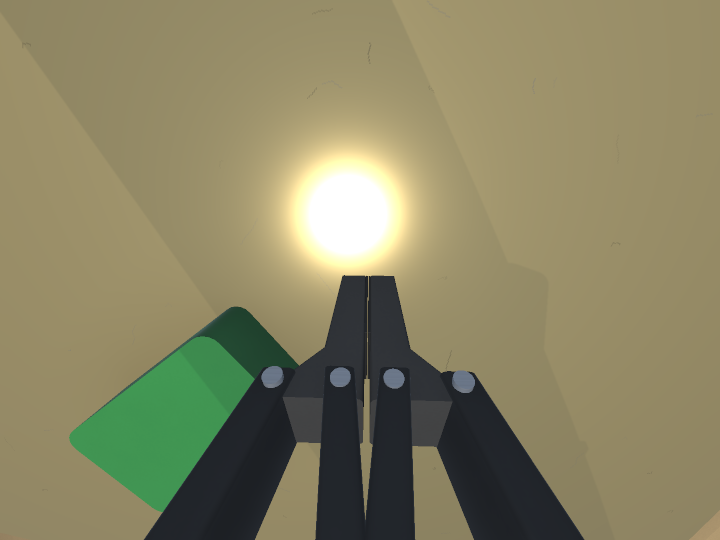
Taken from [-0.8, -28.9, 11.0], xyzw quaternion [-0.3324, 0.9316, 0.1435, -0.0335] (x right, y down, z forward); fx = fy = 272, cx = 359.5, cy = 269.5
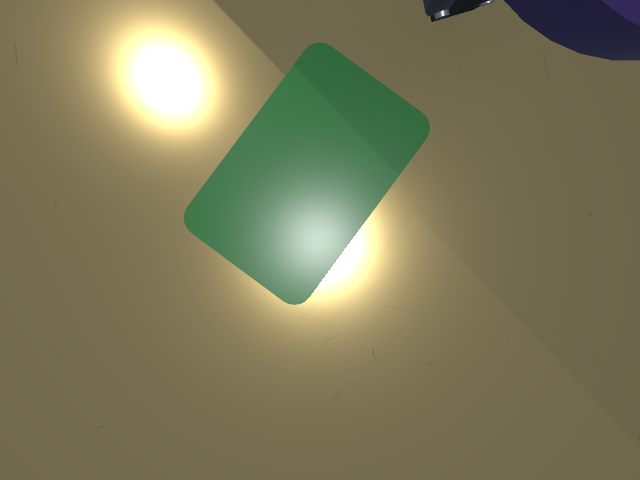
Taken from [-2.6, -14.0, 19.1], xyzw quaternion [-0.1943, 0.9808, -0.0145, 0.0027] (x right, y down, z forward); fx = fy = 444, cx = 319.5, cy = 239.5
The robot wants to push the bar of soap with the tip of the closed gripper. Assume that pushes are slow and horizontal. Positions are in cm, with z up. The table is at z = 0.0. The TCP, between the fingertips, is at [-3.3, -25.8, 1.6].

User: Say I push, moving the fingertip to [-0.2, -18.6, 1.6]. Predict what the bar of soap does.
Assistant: It slides, and turns counterclockwise by about 10° (seen from above).
